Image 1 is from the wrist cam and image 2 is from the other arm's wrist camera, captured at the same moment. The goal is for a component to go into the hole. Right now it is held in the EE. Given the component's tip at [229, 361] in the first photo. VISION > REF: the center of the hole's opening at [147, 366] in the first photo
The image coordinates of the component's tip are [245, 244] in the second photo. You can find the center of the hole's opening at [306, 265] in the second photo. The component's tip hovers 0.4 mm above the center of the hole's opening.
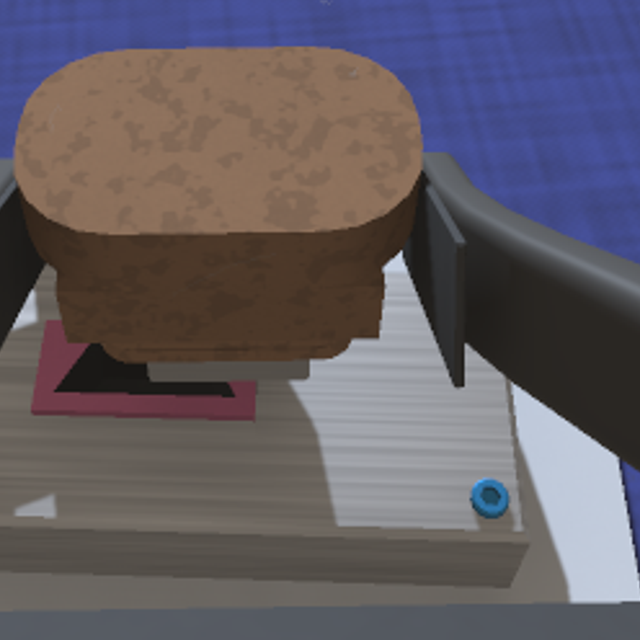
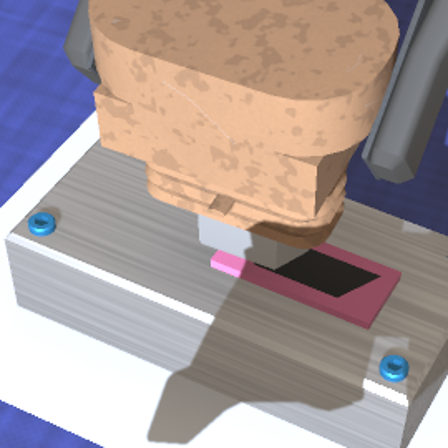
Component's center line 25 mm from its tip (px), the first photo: [225, 267]
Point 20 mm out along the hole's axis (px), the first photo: [135, 299]
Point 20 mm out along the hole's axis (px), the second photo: [312, 187]
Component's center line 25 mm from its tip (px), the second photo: [244, 148]
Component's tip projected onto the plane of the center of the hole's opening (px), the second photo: [245, 246]
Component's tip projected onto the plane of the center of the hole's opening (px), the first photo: [229, 362]

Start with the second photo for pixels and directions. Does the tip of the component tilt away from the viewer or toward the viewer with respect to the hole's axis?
Away

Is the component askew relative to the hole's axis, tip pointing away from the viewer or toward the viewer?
Away

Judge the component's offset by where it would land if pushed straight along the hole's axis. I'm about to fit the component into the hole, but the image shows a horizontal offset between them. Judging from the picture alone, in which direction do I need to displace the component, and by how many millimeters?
Right, 12.0 mm.

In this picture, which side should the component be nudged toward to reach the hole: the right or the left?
It should be nudged toward the right.

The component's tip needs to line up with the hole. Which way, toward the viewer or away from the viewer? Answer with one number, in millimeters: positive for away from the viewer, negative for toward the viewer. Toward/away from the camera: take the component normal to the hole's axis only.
-4.5

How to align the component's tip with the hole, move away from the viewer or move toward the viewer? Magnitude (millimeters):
4.5 mm toward
